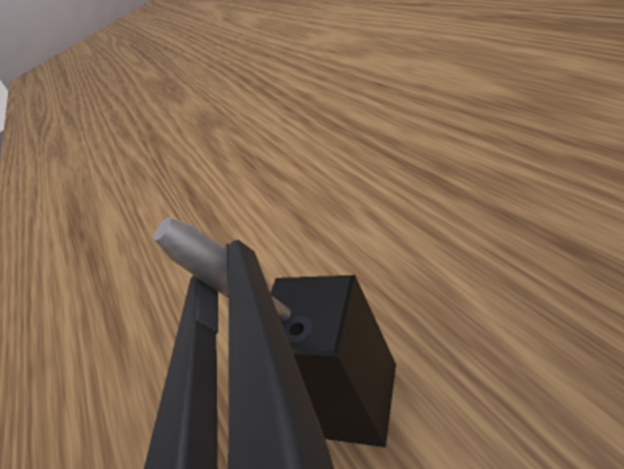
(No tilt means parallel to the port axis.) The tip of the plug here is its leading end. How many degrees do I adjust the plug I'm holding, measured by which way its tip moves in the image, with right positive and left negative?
-22°

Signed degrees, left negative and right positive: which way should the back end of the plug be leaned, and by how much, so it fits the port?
+22°

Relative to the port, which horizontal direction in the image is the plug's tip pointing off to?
Right

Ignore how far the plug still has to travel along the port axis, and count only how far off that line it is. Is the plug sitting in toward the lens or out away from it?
out

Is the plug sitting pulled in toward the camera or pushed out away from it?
Pushed out away from the camera, 3 mm.

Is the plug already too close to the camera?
No
